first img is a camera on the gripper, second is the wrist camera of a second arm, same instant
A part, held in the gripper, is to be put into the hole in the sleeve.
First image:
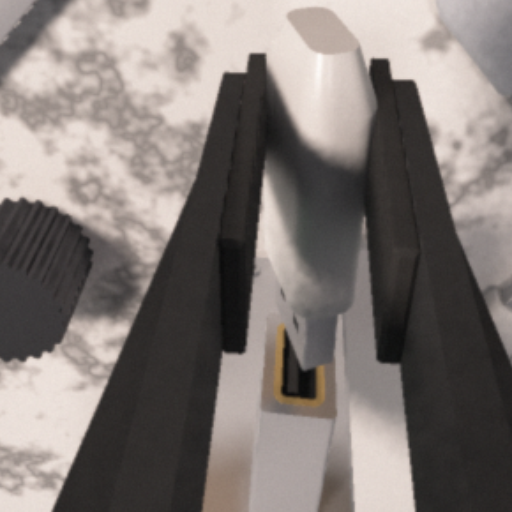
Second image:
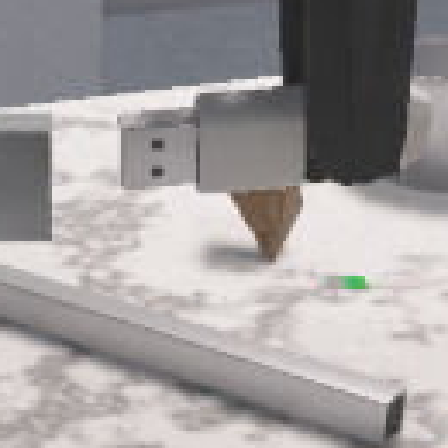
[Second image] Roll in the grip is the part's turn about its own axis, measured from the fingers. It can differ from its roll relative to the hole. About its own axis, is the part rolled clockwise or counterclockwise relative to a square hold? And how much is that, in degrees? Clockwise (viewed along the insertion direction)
Counterclockwise, 21°

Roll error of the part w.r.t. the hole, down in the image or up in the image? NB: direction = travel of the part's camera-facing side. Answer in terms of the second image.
Down

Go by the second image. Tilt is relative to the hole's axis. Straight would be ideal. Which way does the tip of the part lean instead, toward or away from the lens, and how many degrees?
Toward the lens, 2°

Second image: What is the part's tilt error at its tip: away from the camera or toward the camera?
The tip is off by 2° toward the camera.

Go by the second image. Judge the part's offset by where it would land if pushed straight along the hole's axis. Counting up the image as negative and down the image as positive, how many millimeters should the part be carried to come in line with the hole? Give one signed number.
+3.8 mm

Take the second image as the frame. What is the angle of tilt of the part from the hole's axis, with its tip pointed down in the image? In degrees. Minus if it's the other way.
+5

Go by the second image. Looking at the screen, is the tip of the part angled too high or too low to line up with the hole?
Too low

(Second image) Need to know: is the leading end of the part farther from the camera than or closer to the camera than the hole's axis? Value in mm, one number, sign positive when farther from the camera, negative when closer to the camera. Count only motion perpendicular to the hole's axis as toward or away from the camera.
-0.6
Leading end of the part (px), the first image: [303, 331]
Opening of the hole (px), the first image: [299, 361]
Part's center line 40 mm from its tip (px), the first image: [317, 92]
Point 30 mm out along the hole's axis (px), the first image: [323, 205]
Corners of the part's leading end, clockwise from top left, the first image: [274, 301], [303, 294], [334, 362], [302, 371]
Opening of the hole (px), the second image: [51, 177]
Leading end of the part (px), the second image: [119, 152]
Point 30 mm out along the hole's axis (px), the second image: [242, 176]
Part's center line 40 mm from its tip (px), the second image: [374, 128]
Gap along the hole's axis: 10.7 mm
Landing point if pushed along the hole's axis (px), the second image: [51, 152]
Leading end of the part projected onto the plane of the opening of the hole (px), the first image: [295, 382]
